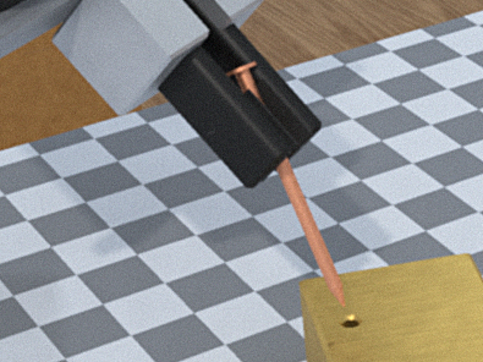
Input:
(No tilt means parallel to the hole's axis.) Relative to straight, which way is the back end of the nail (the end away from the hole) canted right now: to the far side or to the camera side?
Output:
Far side

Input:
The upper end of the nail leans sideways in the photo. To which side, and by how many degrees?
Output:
Left, 18.7°

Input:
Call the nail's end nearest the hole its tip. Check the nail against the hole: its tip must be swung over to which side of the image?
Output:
Left

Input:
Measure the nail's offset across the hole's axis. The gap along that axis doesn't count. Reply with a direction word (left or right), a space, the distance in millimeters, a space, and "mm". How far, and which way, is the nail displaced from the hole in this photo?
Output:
left 1 mm

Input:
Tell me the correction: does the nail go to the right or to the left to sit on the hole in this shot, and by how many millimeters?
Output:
To the right, 1 millimeter

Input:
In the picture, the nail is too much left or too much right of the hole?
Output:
Too much left

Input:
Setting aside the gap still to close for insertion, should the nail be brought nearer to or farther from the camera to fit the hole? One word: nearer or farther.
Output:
farther
